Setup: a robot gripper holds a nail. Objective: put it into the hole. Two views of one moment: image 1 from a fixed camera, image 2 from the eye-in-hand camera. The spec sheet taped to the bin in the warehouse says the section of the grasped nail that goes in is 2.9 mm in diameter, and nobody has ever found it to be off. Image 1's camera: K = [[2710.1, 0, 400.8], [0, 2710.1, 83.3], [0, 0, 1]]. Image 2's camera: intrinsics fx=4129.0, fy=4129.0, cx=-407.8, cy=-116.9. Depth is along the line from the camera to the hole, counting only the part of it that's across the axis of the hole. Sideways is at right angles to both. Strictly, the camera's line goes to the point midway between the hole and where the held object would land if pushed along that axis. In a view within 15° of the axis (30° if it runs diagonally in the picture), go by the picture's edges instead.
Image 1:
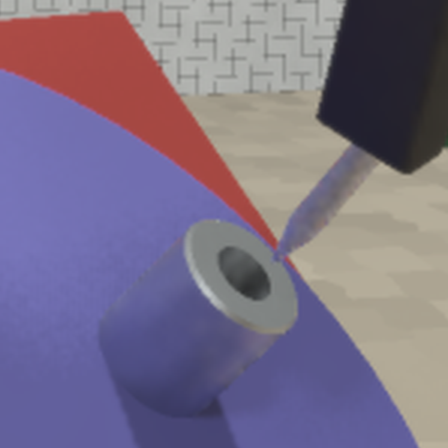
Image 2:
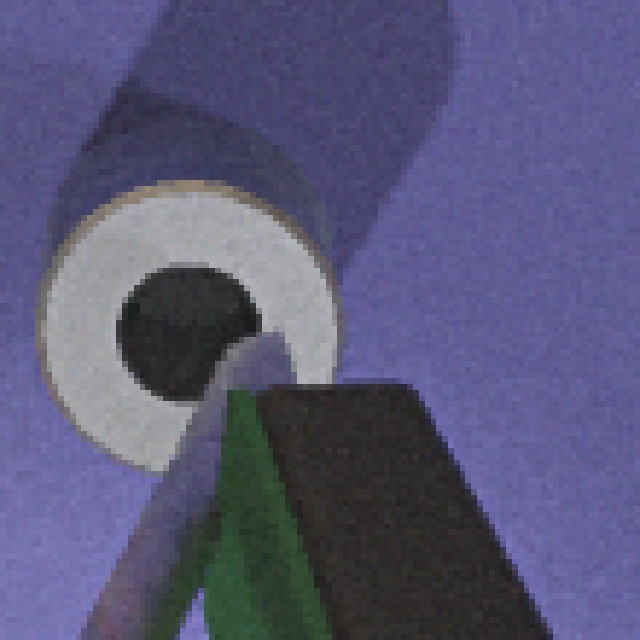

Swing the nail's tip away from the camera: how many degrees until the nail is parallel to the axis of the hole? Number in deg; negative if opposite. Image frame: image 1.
+12.5

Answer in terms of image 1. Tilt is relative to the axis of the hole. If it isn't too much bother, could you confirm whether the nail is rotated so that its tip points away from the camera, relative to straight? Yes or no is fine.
No

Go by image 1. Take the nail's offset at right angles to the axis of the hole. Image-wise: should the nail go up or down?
Up

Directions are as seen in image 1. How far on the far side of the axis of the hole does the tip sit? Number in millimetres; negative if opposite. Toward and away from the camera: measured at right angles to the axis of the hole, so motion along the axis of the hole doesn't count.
-3.4

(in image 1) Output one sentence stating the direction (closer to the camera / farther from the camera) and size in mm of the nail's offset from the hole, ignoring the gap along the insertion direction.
The nail is 3.4 mm closer to the camera.

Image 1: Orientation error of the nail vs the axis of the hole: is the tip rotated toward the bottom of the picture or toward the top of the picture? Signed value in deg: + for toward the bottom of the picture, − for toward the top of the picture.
+5.2

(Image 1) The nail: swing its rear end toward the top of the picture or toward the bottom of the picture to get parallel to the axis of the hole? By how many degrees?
5.2 degrees down
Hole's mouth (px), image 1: (244, 273)
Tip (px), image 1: (272, 262)
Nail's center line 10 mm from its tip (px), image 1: (346, 176)
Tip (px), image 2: (277, 334)
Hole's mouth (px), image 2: (189, 334)
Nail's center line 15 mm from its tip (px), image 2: (202, 487)
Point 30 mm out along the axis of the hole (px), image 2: (199, 571)
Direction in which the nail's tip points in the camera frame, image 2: [0.33, -0.26, 0.91]
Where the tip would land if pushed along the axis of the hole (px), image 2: (273, 301)
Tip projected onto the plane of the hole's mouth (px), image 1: (237, 297)

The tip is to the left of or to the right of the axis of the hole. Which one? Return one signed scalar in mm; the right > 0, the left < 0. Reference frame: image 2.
+3.3
